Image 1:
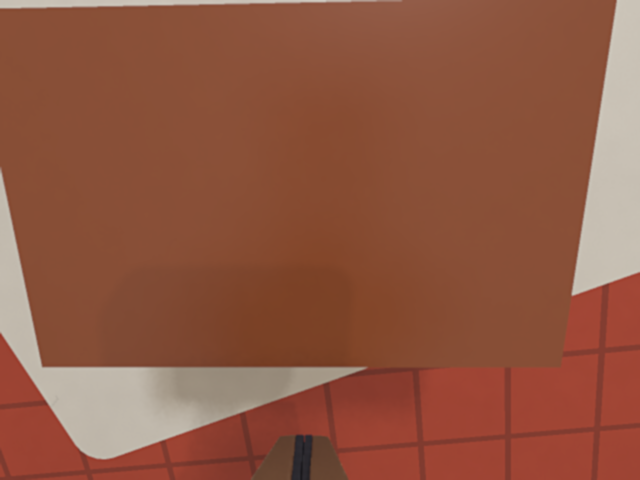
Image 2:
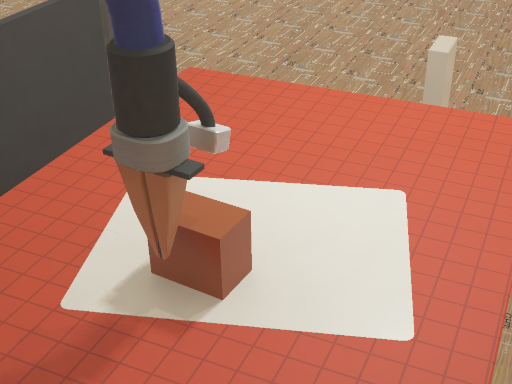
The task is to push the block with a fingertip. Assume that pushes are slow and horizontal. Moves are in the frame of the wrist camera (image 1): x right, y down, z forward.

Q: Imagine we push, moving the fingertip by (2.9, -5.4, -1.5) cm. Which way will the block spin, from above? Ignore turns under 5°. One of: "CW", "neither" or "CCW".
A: CCW

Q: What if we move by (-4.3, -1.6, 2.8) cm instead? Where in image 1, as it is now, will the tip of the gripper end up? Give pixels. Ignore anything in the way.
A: (165, 345)
